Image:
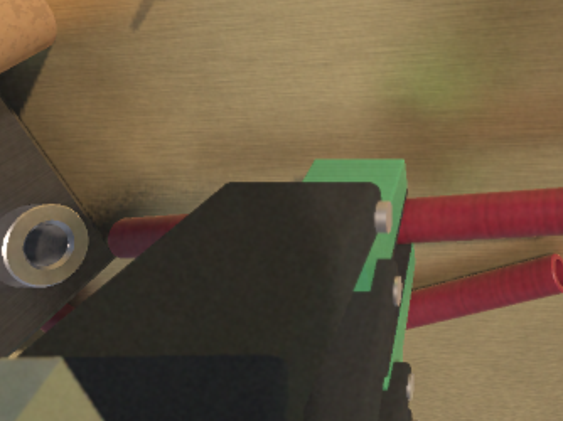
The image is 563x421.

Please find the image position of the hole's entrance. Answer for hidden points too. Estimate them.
[49, 245]

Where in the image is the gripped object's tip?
[126, 238]

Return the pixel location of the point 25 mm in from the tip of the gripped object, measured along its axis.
[218, 232]

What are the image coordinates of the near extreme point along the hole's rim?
[27, 245]

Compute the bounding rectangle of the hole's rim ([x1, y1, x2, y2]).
[27, 224, 70, 266]

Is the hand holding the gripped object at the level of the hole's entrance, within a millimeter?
no

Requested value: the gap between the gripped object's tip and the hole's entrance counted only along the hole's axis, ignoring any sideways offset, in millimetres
21.2

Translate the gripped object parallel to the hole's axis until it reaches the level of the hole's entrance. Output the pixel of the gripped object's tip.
[54, 240]

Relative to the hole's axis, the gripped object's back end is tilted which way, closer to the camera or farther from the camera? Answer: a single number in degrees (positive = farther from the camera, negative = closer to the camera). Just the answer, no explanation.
0

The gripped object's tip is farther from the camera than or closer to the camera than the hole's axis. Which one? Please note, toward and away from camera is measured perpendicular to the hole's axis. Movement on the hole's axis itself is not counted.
farther

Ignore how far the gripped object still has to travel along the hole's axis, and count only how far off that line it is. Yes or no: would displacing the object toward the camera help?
Yes
